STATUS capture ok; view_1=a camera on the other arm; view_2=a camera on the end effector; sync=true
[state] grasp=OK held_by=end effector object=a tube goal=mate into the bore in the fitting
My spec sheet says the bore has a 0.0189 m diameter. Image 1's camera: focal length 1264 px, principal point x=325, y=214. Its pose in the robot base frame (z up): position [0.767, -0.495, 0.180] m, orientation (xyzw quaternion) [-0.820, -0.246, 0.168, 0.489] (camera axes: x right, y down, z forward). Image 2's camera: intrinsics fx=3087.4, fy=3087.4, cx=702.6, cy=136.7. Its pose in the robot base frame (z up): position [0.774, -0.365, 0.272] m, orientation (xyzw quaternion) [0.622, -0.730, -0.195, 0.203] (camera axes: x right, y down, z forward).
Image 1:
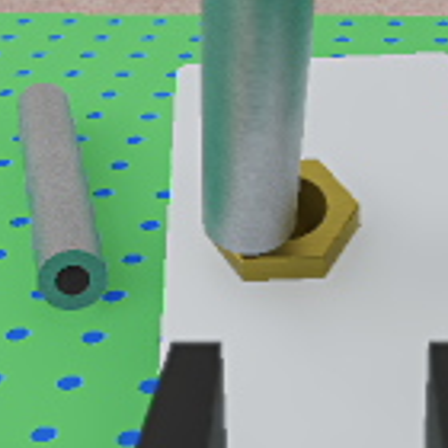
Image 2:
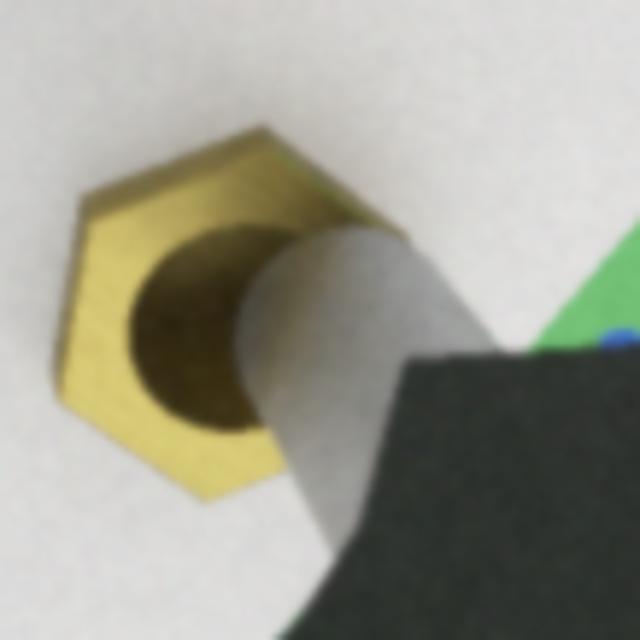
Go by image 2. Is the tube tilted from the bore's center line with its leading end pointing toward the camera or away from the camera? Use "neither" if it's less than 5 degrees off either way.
away
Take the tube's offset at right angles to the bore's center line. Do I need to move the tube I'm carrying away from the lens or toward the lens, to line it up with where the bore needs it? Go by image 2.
I need to move it toward the lens.
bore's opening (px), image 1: x=281, y=207
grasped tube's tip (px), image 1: x=248, y=216
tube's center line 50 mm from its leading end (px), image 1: x=256, y=30
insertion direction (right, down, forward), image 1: [0.02, 0.69, 0.73]
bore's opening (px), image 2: x=240, y=330
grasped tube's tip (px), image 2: x=348, y=336
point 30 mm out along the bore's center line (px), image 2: x=297, y=478
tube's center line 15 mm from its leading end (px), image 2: x=379, y=384
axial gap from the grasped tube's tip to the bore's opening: 4 mm
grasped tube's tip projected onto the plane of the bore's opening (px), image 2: x=340, y=320
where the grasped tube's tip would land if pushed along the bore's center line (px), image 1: x=250, y=229
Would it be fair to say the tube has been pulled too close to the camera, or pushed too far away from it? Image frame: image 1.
pulled
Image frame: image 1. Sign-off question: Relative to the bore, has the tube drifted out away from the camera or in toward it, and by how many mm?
In toward the camera, 5 mm
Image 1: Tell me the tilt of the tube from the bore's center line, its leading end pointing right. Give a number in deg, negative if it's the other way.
-5
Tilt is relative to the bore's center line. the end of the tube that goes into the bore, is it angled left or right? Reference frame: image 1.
left
